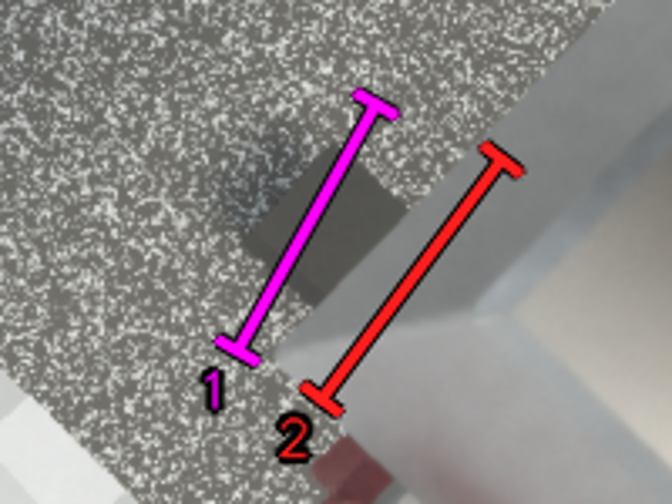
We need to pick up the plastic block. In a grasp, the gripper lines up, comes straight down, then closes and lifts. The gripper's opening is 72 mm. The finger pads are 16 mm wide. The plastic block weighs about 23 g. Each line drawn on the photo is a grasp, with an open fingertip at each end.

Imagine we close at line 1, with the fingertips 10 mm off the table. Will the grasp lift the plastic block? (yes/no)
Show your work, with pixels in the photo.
Open fingertips: (237, 350) and (376, 104)
Way in: clear.
The fingers overlap it by 12 mm from their tips.
Width at the pads: 31 mm
Once gripped, the pads press on it about 5° from head-on.
Weight: about 23 g
Center of mass: (342, 245), 11 mm horizontally from the middle of where it's gripped
The pads can hold that.
Answer: yes
